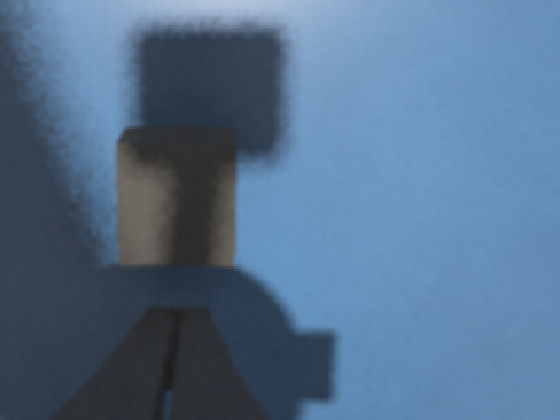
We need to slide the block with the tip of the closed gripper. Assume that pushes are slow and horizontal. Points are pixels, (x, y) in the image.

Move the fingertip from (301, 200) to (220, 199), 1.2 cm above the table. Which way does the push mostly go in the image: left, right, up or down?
left

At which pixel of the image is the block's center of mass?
(178, 193)

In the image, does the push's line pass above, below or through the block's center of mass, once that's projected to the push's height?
Through it

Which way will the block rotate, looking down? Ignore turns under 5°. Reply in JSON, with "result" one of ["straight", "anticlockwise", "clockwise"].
{"result": "straight"}
